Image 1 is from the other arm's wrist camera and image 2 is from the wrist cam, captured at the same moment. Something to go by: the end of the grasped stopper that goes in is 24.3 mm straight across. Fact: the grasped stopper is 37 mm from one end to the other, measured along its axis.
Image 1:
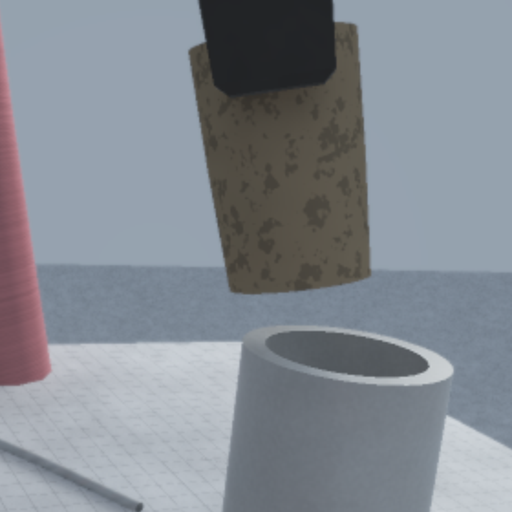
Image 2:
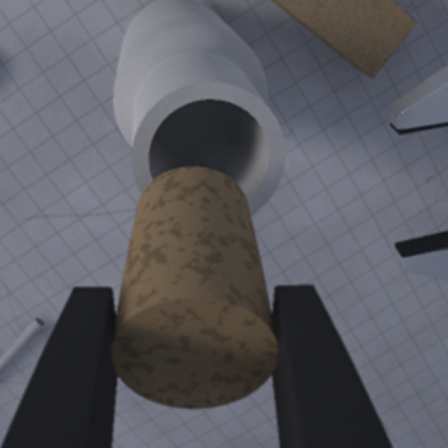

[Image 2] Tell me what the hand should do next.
Tilt the grasped stopper's rear end 7° to the right and 13° toward the viewer, pivoting on its leading end. Shift the grasped stopper 5.8 mm to the right and 7.2 mm toward the viewer. Then guide it straight in.
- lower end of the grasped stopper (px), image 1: (299, 282)
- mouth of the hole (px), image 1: (346, 352)
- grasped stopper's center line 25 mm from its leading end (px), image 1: (281, 121)
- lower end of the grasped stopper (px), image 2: (192, 214)
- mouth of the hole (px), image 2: (209, 158)
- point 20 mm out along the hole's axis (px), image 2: (220, 193)
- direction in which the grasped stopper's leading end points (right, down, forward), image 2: [-0.03, -0.53, 0.85]
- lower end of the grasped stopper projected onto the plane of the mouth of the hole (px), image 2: (189, 197)
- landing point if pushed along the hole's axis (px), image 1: (292, 338)
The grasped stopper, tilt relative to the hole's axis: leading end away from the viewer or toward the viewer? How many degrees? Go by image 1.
toward, 3°
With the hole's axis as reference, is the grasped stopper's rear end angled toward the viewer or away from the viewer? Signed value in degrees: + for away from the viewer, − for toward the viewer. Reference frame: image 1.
3
